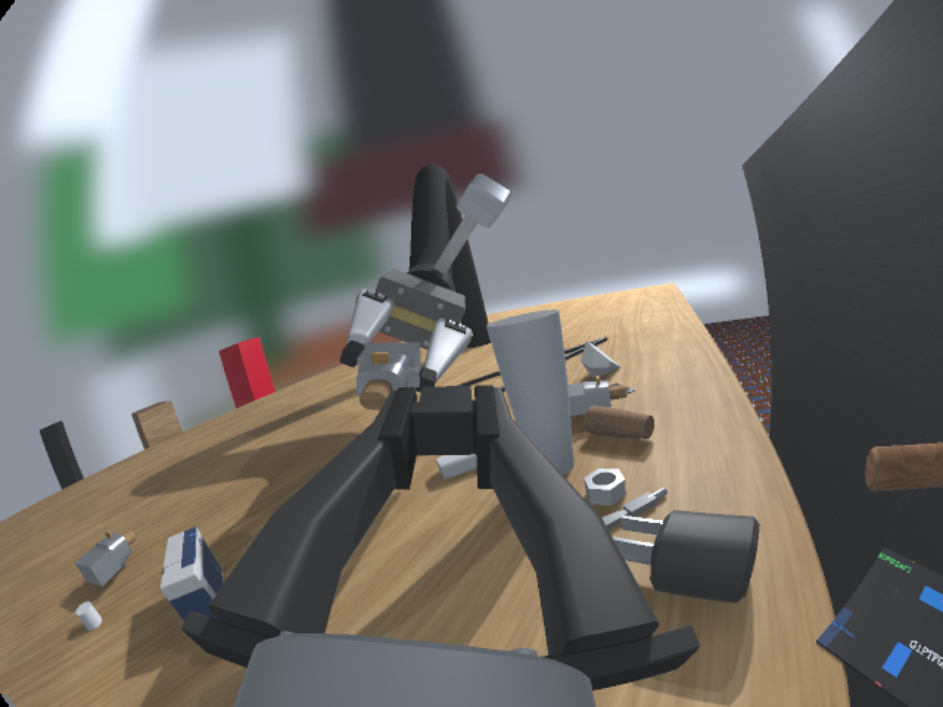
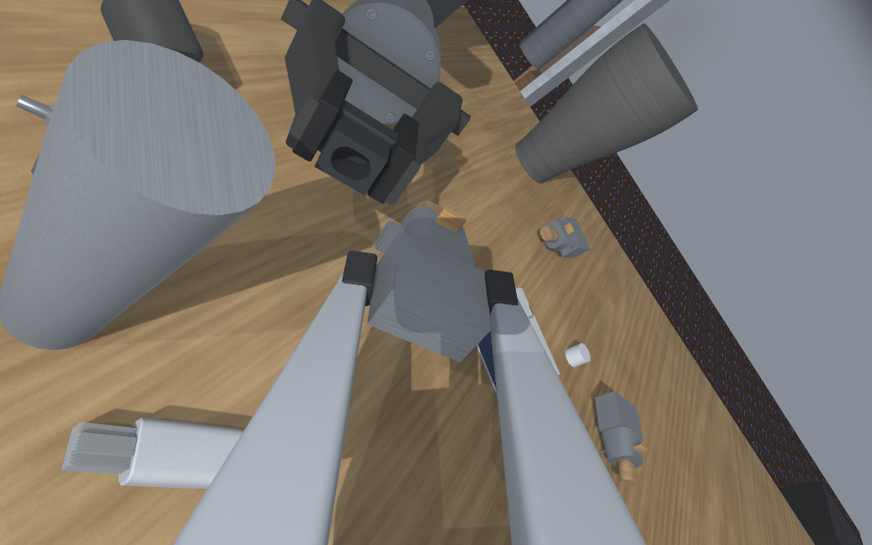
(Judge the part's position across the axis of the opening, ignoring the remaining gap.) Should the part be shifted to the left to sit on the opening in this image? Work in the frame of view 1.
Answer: No
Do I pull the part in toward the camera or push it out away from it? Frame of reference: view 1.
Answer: Pull it in toward the camera, 11.5 mm.
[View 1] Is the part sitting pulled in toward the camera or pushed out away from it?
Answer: Pushed out away from the camera, 11.5 mm.
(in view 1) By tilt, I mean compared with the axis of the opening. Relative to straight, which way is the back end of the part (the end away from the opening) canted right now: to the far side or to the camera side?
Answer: Far side
